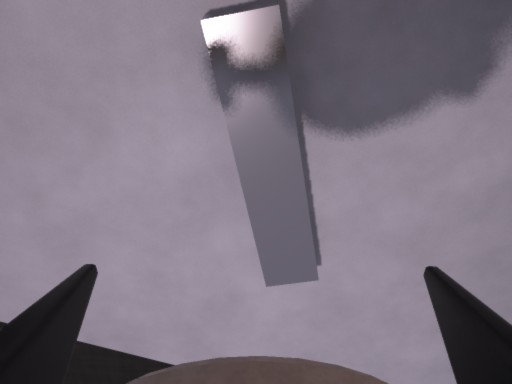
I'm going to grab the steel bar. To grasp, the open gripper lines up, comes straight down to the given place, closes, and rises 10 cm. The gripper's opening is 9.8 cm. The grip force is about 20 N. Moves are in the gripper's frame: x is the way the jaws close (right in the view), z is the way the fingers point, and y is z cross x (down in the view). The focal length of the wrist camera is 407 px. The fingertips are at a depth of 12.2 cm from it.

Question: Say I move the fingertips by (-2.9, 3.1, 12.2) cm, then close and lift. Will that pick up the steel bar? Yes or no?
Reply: No
